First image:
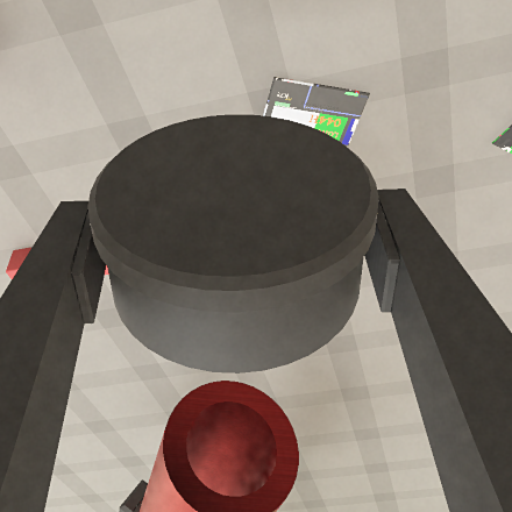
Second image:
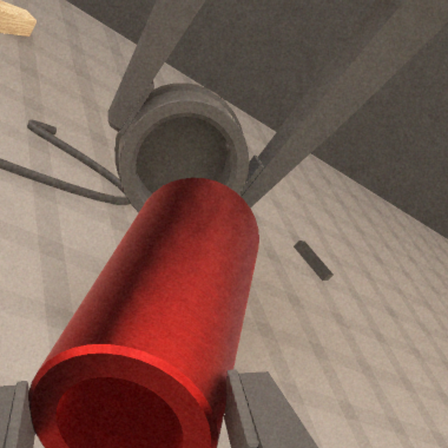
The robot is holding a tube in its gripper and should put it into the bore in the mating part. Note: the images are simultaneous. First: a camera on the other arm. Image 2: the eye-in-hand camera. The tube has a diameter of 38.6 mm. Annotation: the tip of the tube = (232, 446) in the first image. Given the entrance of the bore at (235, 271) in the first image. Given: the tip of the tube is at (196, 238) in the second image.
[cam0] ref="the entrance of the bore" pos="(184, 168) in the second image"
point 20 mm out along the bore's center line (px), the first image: (238, 334)
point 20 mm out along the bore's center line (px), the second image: (190, 185)
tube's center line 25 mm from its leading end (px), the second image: (181, 275)
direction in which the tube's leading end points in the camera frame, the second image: [0.22, -0.56, 0.80]
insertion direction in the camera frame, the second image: [-0.06, -0.57, 0.82]
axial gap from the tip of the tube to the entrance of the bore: 68 mm
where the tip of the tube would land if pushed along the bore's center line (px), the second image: (175, 168)
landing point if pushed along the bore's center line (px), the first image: (222, 266)
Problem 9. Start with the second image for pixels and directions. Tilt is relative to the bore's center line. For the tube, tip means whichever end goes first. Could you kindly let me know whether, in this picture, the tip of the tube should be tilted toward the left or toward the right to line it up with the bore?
The tip should be tilted toward the left.
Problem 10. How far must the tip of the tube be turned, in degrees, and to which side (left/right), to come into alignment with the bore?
16 degrees, left
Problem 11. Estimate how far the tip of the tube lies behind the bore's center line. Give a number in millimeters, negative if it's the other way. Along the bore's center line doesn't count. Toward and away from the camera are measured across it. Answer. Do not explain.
-1
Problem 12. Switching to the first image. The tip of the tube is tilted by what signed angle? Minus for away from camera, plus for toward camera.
+10°
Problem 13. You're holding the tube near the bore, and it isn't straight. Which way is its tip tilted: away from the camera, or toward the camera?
toward
